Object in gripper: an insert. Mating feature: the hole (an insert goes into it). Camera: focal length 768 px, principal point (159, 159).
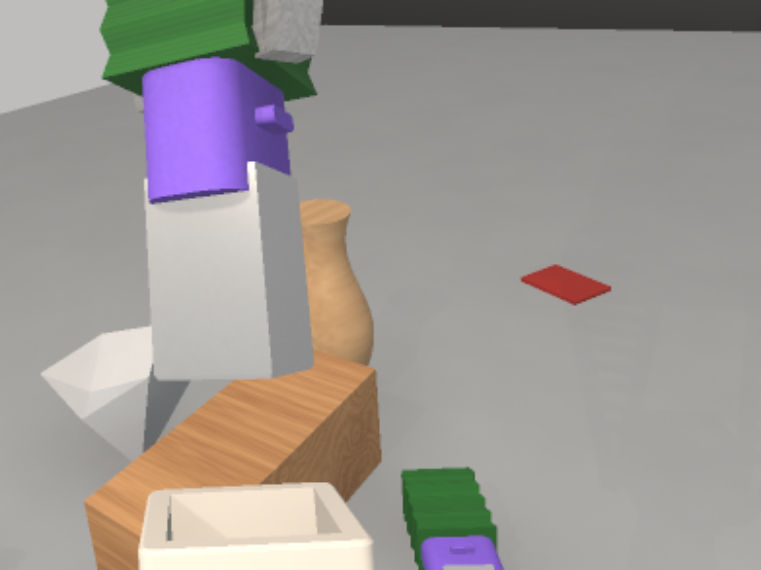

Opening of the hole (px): (247, 511)
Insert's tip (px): (237, 374)
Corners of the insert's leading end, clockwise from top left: (158, 380), (209, 371), (311, 369), (270, 378)
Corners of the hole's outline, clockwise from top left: (169, 494), (313, 487), (342, 532), (166, 541)
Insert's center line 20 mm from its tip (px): (223, 195)
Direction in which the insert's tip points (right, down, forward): [0.05, 0.98, -0.21]
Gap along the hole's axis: 12 mm
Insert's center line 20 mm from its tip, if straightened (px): (224, 193)
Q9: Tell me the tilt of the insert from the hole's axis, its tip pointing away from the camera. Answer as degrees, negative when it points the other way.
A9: -3
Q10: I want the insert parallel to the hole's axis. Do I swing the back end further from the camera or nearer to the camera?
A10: Nearer
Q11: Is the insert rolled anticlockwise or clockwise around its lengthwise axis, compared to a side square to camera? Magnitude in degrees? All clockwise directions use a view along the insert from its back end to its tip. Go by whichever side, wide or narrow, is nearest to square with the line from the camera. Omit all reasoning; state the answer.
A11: 24° clockwise
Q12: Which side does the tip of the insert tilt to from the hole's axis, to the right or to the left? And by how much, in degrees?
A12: 0°
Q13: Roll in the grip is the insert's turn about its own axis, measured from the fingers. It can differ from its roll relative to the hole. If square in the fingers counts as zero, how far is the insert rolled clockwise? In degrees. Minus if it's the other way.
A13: -31
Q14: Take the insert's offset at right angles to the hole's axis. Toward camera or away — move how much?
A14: 8 mm toward the camera.
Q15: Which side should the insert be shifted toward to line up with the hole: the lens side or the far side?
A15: the lens side
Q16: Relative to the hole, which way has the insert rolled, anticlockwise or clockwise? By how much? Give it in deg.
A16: 27° clockwise
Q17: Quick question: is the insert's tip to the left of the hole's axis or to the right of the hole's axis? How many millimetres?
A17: 0 mm
